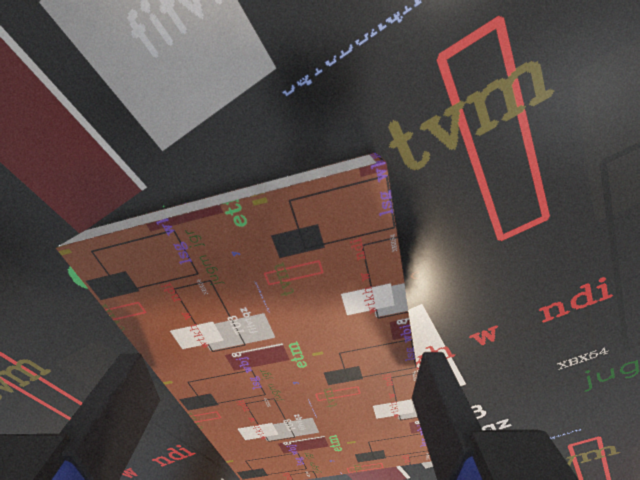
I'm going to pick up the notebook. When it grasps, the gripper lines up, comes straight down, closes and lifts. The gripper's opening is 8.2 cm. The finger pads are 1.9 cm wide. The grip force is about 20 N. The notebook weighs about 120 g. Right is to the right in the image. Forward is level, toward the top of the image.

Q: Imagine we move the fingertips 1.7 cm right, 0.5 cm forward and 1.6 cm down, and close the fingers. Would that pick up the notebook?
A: No.
